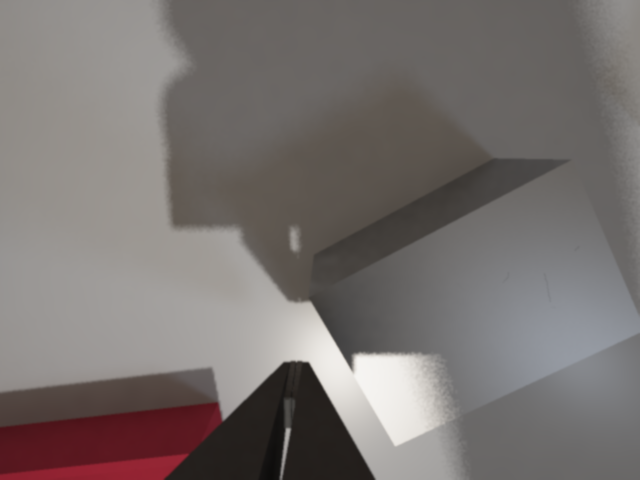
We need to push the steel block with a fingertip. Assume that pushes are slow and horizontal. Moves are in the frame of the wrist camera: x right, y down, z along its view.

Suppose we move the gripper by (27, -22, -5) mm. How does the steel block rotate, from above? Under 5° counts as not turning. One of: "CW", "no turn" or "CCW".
CW
